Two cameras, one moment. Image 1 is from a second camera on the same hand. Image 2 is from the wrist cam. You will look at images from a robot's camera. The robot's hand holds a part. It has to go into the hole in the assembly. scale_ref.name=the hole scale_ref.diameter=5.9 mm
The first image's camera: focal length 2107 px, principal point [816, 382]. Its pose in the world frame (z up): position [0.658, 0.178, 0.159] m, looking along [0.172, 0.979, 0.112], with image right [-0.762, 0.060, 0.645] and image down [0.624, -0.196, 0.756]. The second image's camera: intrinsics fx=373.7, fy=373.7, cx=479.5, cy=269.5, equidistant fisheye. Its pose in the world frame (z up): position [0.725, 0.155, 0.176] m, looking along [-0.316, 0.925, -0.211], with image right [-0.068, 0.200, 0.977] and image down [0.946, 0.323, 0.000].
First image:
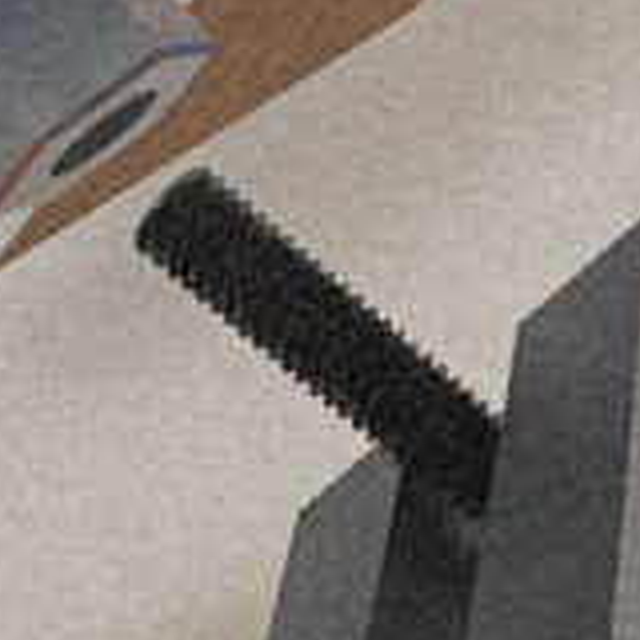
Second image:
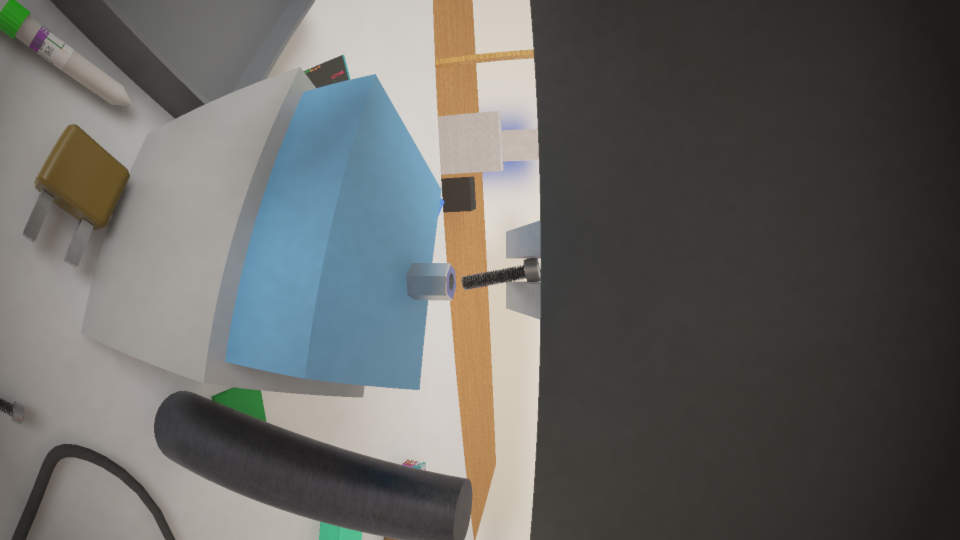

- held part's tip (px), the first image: [169, 205]
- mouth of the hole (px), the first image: [104, 133]
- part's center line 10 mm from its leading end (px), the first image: [345, 351]
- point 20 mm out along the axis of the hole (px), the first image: [410, 479]
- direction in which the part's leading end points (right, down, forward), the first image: [-0.77, -0.64, -0.02]
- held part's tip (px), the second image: [463, 283]
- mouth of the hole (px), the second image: [451, 282]
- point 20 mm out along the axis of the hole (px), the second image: [511, 282]
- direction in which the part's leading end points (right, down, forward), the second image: [-0.96, 0.19, 0.20]
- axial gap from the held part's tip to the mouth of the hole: 4 mm
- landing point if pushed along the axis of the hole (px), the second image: [451, 283]
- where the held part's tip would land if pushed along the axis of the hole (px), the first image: [107, 135]

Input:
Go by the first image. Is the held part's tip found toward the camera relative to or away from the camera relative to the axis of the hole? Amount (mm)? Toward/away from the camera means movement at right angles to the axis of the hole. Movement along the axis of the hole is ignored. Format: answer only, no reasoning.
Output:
away, 1 mm

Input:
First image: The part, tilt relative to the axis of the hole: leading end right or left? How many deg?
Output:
left, 9°

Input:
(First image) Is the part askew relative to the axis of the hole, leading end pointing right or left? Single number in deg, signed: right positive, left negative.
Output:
-9

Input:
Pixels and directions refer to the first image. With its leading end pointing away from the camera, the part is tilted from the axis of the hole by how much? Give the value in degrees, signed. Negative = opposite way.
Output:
7

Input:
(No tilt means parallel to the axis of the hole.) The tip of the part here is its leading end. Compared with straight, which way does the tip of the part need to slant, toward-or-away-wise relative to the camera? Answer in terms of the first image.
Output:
Toward the camera

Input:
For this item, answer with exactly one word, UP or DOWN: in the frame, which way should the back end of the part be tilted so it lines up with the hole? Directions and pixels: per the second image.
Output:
DOWN

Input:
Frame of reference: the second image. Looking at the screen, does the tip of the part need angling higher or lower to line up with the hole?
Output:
Higher

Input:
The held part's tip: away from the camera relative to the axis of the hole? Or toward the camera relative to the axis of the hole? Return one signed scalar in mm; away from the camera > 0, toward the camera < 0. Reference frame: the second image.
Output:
1
